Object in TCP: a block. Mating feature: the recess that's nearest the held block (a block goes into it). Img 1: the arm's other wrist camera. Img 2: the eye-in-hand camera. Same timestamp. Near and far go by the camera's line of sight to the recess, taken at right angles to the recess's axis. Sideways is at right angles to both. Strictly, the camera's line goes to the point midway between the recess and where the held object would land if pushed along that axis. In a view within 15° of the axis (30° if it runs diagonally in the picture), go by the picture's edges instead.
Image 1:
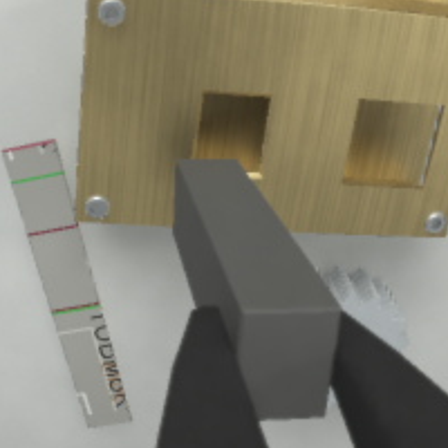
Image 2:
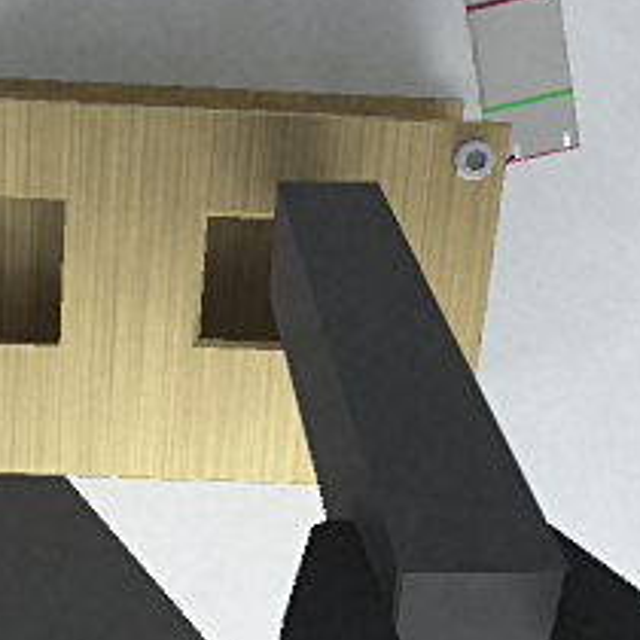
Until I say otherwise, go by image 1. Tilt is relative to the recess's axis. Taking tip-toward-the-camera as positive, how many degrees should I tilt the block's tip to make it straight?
11 degrees
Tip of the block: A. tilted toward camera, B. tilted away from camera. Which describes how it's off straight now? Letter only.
B
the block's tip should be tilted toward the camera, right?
yes
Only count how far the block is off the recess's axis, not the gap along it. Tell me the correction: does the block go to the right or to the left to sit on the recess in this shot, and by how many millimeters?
To the right, 10.8 millimeters
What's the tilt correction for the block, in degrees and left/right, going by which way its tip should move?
5° right
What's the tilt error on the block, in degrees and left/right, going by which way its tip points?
5° left
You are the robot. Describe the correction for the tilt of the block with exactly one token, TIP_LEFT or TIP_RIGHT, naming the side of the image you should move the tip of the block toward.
TIP_RIGHT
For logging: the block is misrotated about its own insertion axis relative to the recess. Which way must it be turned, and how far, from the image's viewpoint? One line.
clockwise 3 degrees
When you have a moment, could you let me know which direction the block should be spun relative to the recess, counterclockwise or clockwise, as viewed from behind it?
Clockwise
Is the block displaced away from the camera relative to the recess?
Yes
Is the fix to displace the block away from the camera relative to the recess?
No
